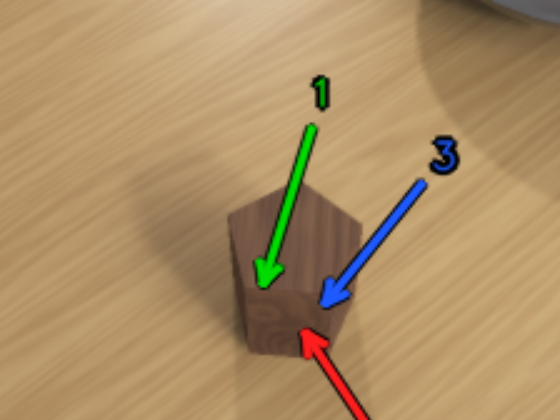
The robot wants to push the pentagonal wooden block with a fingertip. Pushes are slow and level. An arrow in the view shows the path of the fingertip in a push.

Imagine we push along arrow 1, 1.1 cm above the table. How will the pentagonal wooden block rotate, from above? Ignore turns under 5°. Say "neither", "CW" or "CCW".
CCW
